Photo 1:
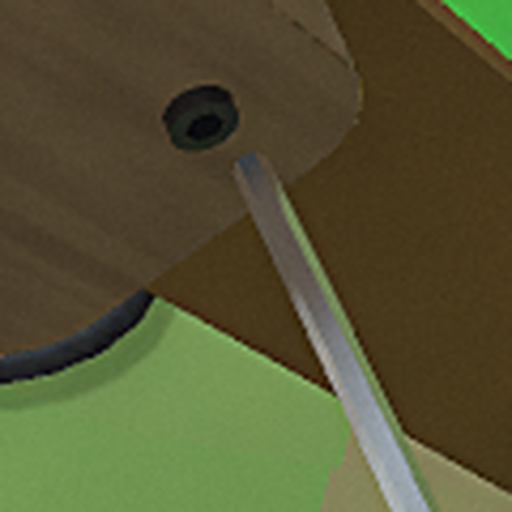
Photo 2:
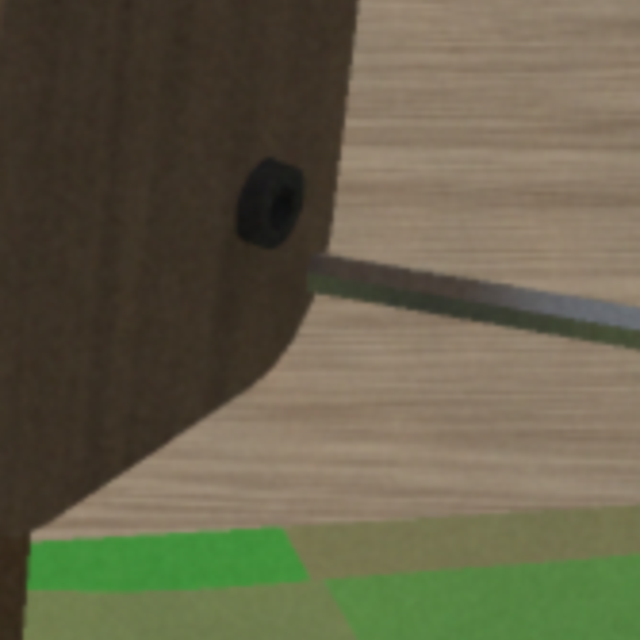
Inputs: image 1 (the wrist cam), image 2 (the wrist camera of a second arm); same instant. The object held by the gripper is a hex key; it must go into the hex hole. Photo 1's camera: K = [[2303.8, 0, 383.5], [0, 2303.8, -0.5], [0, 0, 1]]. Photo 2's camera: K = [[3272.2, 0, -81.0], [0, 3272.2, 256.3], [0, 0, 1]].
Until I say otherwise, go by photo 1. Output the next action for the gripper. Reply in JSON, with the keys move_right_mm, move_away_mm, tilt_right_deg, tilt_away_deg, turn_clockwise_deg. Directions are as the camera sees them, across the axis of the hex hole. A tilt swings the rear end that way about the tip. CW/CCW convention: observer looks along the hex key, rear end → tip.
{"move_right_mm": -2.2, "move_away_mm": -3.6, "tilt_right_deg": -3, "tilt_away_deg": 9, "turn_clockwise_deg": 10}
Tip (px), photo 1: [249, 164]
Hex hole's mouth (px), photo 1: [204, 127]
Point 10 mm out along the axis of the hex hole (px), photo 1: [242, 223]
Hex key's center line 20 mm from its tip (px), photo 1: [332, 337]
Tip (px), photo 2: [312, 271]
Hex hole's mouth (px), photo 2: [282, 208]
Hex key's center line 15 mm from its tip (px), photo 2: [527, 308]
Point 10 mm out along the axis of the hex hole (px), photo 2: [415, 254]
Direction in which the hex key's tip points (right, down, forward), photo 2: [-0.85, -0.15, 0.50]
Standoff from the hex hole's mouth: 2 mm
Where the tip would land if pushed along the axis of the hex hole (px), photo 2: [281, 260]
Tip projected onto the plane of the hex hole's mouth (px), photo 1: [240, 141]

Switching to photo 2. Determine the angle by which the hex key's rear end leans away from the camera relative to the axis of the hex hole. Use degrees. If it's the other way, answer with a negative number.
2

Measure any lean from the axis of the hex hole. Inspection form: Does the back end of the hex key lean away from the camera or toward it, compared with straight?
The back end leans 2° away from the camera.

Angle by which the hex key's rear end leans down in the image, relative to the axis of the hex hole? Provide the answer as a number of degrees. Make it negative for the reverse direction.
-9

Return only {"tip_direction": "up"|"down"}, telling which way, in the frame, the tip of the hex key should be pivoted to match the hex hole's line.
{"tip_direction": "up"}
